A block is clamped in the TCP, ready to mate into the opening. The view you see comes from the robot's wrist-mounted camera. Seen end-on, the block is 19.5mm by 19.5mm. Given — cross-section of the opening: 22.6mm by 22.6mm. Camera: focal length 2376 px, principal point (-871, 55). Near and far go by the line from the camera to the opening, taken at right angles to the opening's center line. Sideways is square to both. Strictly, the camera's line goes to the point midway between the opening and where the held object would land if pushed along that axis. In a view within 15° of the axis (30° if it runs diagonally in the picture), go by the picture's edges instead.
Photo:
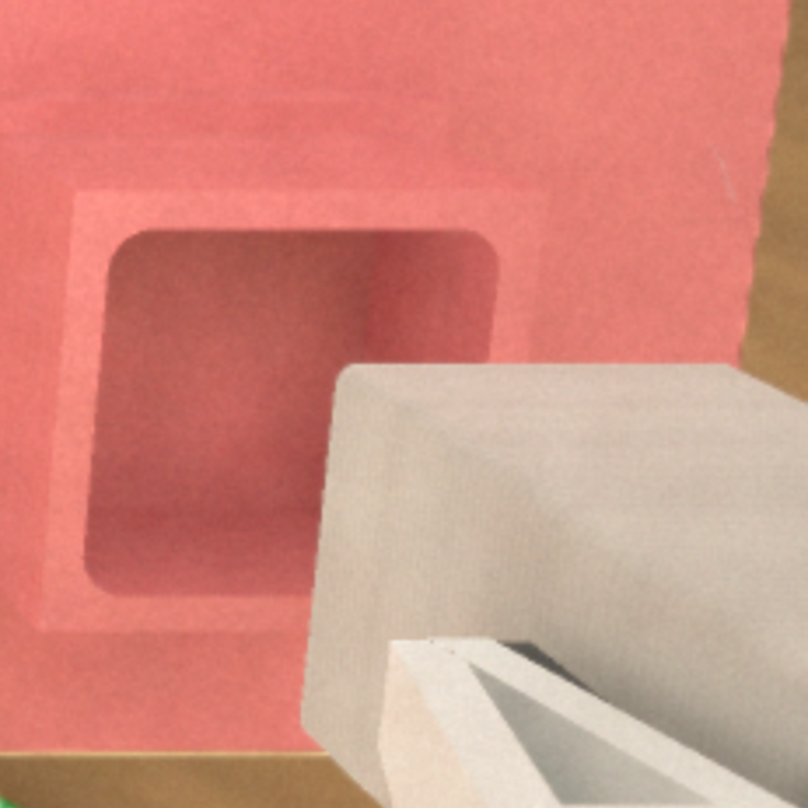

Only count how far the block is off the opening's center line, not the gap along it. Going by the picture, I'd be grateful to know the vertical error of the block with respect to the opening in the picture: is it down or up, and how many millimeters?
Up, 1.1 mm

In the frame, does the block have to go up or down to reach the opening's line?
It has to go down in the frame.
